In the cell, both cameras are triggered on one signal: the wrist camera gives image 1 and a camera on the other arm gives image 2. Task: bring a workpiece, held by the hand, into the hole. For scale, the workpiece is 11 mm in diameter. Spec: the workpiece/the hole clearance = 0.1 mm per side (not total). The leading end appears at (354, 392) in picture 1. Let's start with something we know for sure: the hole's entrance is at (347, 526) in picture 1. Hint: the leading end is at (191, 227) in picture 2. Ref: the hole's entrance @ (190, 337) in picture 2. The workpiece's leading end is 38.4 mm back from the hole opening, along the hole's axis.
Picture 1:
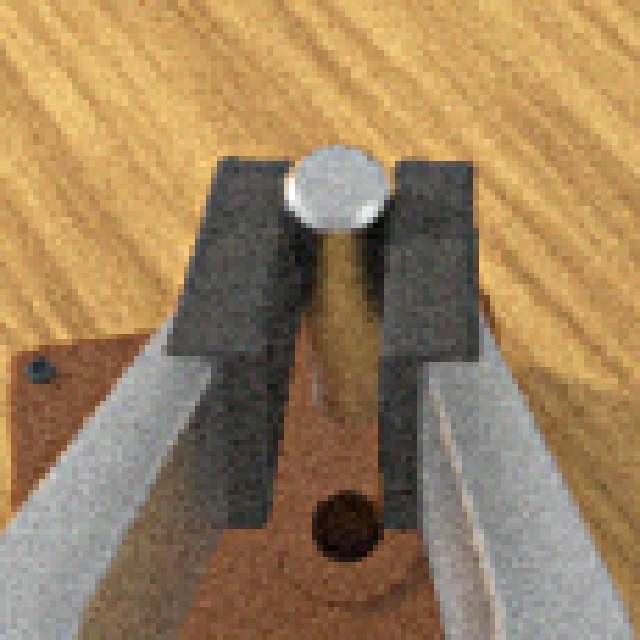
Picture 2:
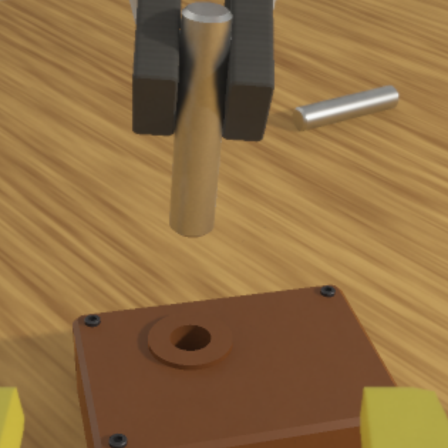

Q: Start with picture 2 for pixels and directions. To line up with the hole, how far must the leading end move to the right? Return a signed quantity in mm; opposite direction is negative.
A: 0.1
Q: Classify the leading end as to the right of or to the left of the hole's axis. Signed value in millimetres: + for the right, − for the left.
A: -0.1
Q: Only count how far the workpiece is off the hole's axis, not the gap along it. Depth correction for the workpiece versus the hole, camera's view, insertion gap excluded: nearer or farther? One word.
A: farther
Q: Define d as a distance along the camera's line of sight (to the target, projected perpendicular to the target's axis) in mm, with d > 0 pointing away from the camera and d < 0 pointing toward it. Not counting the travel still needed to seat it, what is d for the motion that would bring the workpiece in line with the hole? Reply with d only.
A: 5.3
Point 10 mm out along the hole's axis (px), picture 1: (348, 503)
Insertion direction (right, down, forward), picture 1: [-0.06, 0.58, 0.81]
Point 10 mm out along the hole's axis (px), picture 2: (190, 308)
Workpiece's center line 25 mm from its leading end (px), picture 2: (198, 135)
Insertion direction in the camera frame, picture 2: [-0.05, 0.83, 0.55]
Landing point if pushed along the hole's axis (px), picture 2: (189, 349)
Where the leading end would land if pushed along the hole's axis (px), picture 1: (350, 493)
